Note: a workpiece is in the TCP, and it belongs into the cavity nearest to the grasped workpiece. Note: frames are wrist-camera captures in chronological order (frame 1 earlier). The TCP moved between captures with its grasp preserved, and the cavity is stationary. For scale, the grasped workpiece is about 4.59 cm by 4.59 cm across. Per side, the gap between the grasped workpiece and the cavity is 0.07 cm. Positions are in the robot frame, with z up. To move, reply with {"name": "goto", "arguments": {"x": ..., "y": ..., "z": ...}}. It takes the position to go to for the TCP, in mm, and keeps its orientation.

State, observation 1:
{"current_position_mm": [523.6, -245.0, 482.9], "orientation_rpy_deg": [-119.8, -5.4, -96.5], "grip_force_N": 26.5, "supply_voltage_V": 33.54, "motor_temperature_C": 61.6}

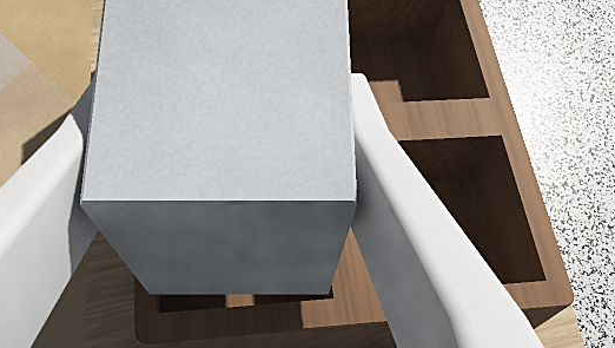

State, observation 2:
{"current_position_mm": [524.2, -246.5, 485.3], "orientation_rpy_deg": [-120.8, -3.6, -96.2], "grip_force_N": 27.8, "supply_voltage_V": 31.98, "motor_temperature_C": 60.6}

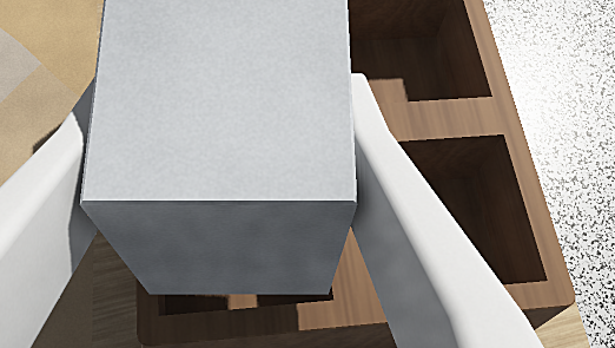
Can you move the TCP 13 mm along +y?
{"name": "goto", "arguments": {"x": 524.2, "y": -233.5, "z": 485.3}}

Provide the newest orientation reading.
[-120.8, -3.6, -96.2]

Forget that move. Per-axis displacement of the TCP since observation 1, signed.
[0.6, -1.5, 2.4]
